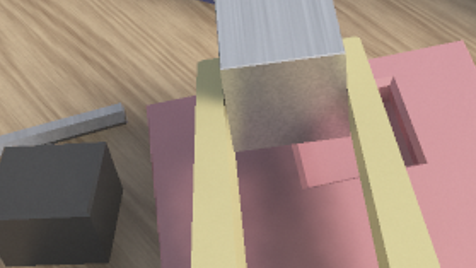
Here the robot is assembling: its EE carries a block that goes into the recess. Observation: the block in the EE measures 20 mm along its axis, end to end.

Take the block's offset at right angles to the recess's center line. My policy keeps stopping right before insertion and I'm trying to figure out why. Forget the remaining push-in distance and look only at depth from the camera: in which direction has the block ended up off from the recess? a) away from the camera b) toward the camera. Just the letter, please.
b
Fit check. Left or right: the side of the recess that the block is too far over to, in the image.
Left
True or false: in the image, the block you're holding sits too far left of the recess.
True
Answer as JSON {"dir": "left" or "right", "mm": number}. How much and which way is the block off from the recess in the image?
{"dir": "left", "mm": 12}
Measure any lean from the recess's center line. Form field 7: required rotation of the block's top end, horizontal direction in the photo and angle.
Left, 1.7°
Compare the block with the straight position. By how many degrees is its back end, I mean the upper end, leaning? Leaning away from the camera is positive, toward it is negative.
+2.8°
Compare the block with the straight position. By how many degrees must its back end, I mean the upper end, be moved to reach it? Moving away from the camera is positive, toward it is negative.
-2.8°
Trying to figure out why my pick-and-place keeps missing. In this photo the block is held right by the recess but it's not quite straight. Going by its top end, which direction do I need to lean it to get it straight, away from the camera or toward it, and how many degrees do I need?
Toward the camera, 2.8°
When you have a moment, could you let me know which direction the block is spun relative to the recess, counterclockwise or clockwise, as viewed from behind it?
Clockwise
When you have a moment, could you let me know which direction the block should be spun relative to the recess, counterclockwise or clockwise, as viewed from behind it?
Counterclockwise
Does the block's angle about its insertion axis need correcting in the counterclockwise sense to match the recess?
Yes.
